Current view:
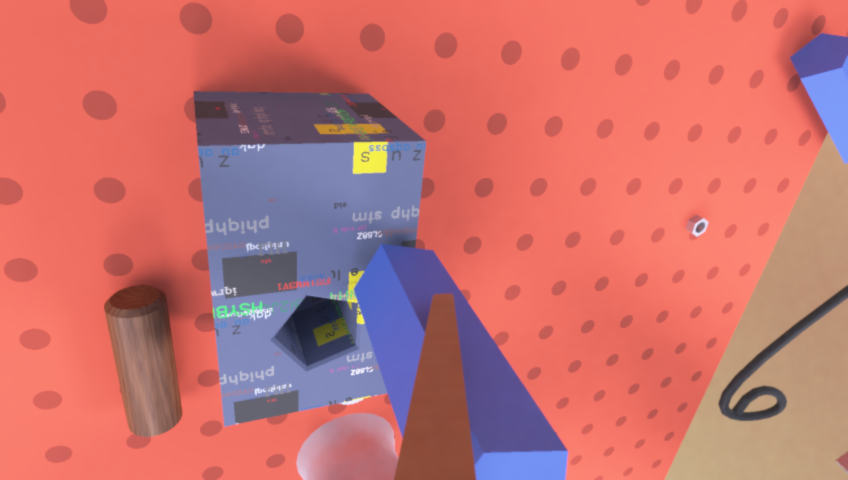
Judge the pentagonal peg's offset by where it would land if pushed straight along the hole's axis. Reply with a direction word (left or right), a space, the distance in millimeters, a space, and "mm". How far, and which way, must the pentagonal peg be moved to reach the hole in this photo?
left 27.3 mm

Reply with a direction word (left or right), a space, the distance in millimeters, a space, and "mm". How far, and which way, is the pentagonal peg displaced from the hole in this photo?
right 27.3 mm

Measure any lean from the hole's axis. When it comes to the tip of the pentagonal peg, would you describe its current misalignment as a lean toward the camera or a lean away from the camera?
Away

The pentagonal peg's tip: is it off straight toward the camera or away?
Away, by 5°.

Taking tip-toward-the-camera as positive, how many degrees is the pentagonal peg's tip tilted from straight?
-5 degrees

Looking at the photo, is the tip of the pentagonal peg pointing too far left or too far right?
It's pointing too far right.

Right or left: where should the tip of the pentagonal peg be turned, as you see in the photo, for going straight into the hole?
left

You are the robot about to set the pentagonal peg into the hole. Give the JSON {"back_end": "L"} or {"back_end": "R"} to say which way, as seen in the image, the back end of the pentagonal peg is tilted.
{"back_end": "L"}

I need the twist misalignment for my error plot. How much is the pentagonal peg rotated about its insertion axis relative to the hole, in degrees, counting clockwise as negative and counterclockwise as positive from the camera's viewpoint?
8°

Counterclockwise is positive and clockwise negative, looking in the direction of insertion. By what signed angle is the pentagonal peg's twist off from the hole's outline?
+8°

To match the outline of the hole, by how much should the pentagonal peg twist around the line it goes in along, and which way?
Clockwise, 8°.

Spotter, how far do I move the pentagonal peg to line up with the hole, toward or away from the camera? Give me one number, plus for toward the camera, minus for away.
-8.5 mm
